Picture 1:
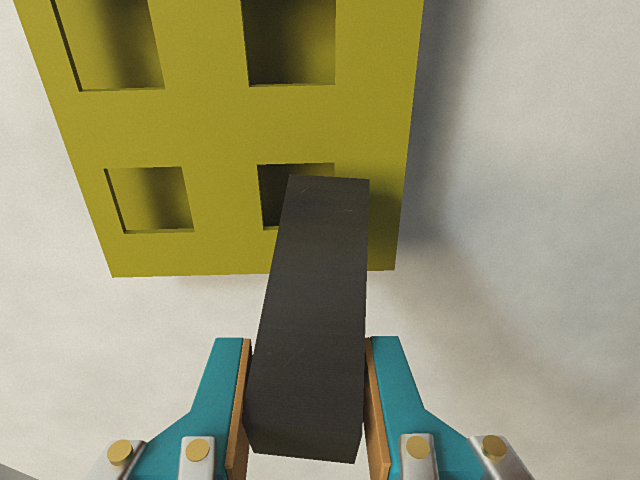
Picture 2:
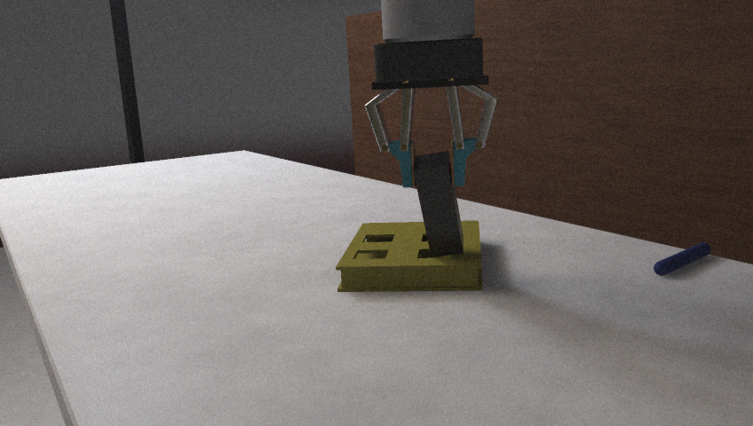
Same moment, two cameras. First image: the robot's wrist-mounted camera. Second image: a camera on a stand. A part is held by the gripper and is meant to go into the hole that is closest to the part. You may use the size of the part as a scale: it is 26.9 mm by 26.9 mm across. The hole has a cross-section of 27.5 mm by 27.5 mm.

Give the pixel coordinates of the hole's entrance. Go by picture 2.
[434, 253]

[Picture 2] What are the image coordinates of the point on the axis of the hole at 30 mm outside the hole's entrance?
[433, 218]

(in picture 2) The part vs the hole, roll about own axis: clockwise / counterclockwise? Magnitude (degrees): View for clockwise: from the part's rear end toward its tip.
1° clockwise

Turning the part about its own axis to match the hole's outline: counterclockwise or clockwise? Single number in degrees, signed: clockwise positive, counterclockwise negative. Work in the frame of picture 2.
-1

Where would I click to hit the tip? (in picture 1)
[328, 204]

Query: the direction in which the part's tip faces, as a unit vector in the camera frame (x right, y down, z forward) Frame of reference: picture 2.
[0.21, 0.86, 0.46]

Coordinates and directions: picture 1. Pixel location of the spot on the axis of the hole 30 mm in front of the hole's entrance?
[296, 244]

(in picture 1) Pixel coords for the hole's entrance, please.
[297, 198]

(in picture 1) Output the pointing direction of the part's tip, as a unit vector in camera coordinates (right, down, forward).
[0.10, -0.77, 0.63]

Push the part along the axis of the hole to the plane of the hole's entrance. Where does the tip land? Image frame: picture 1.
[327, 197]

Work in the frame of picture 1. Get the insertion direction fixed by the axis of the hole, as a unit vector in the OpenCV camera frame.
[-0.01, -0.56, 0.83]

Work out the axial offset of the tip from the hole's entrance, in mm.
5.5

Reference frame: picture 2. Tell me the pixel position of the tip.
[447, 246]

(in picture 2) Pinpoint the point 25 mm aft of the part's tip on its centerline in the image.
[442, 221]

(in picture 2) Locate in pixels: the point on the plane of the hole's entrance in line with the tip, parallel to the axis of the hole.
[447, 253]

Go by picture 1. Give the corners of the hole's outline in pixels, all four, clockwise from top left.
[256, 164], [335, 162], [334, 228], [263, 230]

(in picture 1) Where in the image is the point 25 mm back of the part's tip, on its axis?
[322, 260]

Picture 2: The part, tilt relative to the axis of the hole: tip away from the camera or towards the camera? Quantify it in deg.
16° away
